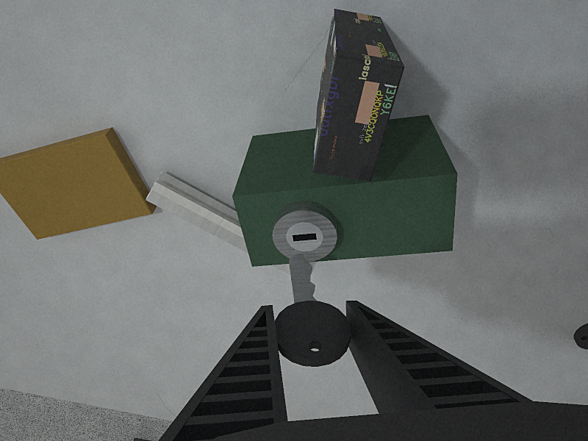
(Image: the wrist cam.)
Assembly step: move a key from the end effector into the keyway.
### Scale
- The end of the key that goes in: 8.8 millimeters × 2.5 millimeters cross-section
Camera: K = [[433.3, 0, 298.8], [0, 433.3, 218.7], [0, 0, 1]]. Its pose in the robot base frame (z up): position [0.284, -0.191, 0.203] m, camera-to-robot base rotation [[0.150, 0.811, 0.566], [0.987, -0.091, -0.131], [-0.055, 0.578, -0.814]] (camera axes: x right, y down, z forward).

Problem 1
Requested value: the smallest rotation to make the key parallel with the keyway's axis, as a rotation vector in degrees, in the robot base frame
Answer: [9, 1, 0]

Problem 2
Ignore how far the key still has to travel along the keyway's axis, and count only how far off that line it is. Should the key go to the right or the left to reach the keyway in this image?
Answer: The right

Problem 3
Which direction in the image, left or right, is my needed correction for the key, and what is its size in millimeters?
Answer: Right, 1.4 mm

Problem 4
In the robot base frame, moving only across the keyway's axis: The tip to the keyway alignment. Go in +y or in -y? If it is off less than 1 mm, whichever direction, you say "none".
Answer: +y

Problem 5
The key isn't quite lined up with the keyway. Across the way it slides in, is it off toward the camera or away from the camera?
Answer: away

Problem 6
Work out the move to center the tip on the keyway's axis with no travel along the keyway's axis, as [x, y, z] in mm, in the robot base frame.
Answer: [-5.1, 2.5, 0.0]

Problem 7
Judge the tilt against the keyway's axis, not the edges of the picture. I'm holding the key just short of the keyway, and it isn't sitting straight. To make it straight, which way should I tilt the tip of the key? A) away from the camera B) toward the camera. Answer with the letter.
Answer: B

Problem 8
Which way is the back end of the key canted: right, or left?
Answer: It's canted right.

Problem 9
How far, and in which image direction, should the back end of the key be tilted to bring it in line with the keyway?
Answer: 9° to the left
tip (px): (299, 256)
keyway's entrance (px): (304, 237)
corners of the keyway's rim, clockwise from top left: (292, 235), (315, 233), (316, 239), (293, 241)
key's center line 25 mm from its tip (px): (306, 299)
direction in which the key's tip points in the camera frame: [-0.10, -0.55, 0.83]
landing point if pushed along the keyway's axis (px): (300, 247)
